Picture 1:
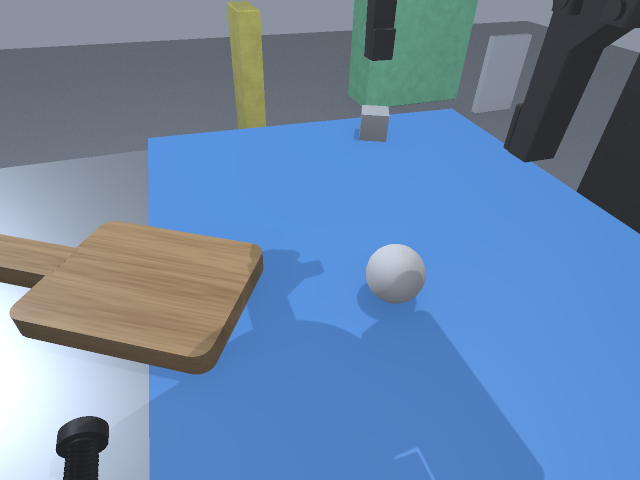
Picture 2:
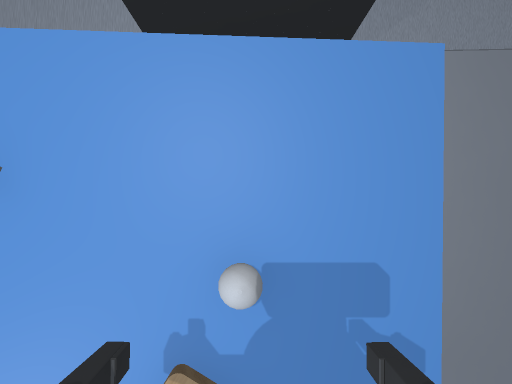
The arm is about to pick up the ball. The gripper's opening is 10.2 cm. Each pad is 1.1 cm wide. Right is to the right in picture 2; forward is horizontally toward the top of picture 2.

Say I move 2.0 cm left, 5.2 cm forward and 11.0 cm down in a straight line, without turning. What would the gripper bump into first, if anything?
Nothing
